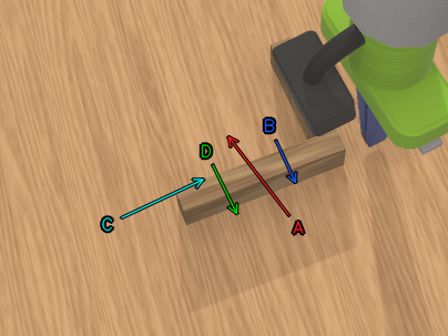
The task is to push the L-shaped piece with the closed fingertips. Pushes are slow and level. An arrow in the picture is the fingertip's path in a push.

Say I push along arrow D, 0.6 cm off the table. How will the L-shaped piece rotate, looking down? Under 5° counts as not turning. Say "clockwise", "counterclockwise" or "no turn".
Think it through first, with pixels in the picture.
The push goes from [212, 164] to [236, 213].
In the picture, it goes mostly down.
The center of mass is at [278, 143]. Projected to the push's height, it's at [278, 148].
The push's line passes left of the center of mass.
Pushing down, left of the center of mass, turns it counterclockwise.
Answer: counterclockwise
